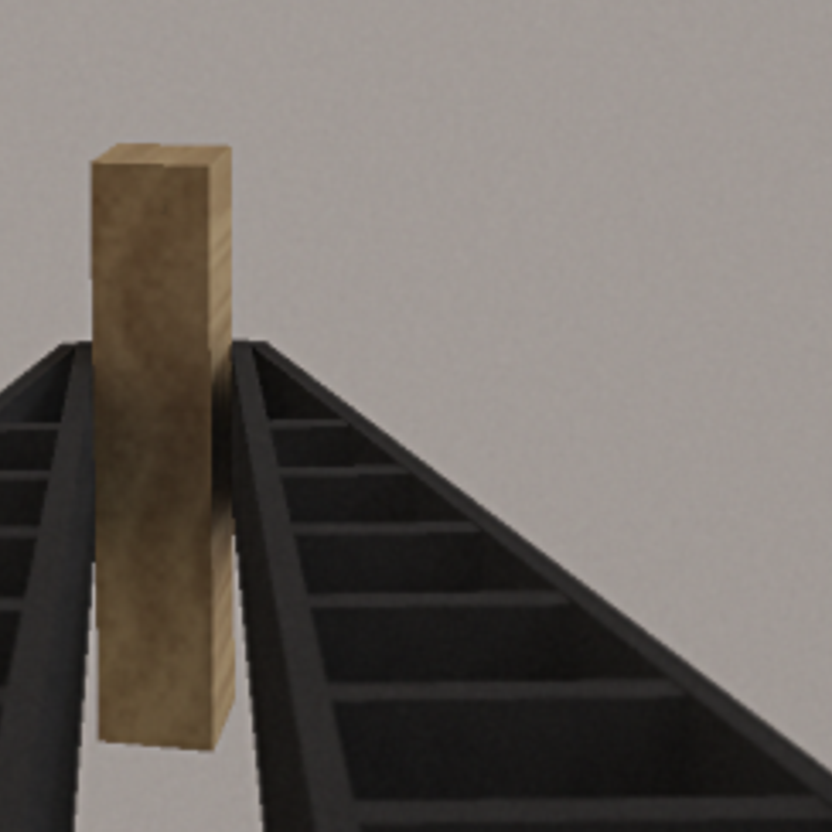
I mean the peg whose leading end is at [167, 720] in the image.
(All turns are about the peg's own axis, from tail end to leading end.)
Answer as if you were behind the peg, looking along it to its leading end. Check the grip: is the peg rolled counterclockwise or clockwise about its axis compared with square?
Clockwise
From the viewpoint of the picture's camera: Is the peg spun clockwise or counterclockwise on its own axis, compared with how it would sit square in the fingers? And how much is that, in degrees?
Clockwise, 12°
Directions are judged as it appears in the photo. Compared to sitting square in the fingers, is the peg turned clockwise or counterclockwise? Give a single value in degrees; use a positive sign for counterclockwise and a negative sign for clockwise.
-12
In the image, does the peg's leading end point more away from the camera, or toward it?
Away
